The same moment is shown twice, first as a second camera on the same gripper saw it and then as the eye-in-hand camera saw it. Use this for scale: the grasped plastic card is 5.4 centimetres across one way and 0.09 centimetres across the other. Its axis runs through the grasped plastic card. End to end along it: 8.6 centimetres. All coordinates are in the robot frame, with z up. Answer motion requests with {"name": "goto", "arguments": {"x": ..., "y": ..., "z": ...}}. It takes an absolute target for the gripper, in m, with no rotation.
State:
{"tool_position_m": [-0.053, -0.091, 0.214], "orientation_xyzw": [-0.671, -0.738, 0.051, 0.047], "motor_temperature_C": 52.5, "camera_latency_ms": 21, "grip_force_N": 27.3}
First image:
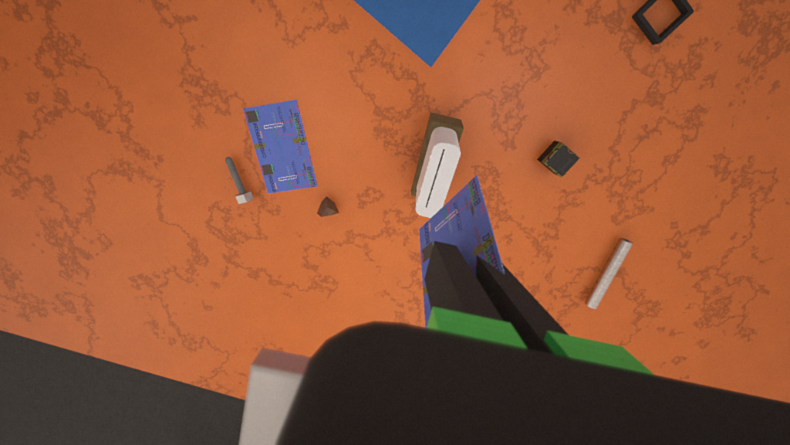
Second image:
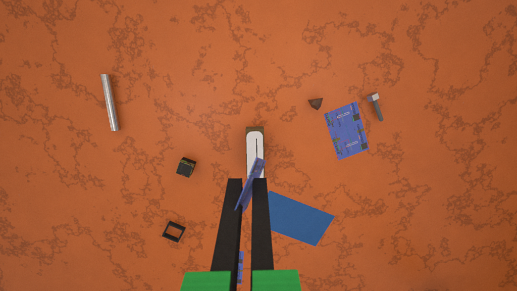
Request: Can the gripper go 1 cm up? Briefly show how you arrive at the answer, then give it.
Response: Now at [-0.053, -0.091, 0.214]
Move by [0.000, 0.000, 0.010]
x: -0.053 + 0.000 = -0.053
y: -0.091 + 0.000 = -0.091
z: 0.214 + 0.010 = 0.224
Final answer: {"name": "goto", "arguments": {"x": -0.053, "y": -0.091, "z": 0.224}}
